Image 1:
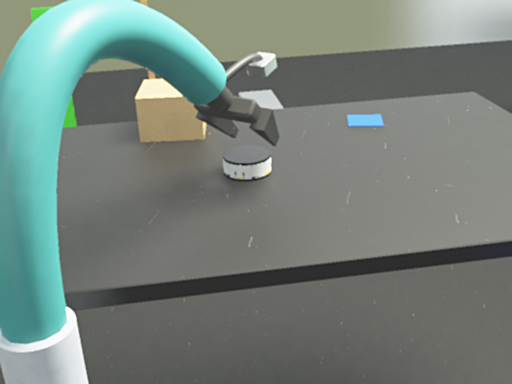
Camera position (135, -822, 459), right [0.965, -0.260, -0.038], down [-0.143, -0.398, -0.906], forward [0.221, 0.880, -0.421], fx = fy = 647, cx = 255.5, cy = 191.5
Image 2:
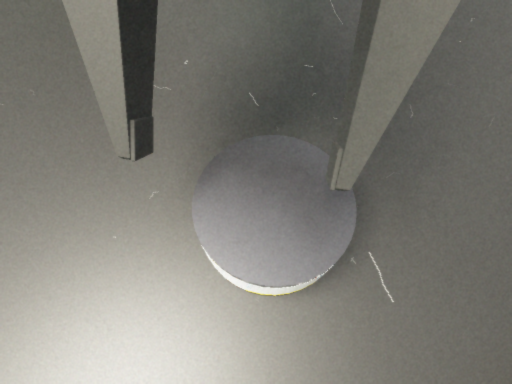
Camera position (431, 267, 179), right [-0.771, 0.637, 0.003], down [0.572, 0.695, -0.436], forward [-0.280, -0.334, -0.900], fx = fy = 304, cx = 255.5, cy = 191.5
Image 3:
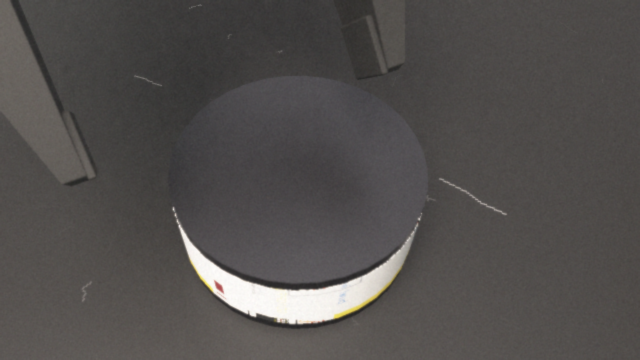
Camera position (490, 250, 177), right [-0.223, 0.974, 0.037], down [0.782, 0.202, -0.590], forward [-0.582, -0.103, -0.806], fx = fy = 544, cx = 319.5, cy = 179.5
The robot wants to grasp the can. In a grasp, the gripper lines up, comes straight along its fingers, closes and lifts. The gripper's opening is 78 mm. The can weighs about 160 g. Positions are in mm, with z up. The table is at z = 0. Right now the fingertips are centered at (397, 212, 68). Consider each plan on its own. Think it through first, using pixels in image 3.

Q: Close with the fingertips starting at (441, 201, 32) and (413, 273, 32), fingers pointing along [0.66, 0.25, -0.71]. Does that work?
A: Open fingertips: (165, 314) and (437, 282)
Their height above the table: 32 mm
Way in: clear.
The fingers overlap it by 12 mm from their tips.
They meet a corner or a slope.
That's too steep for friction to hold.
Answer: No

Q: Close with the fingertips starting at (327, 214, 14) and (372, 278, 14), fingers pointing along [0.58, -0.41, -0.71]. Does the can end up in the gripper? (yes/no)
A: Open fingertips: (308, 89) and (450, 207)
Their height above the table: 14 mm
Way in: clear.
The fingers overlap it by 12 mm from their tips.
They meet a corner or a slope.
That's too steep for friction to hold.
Answer: no
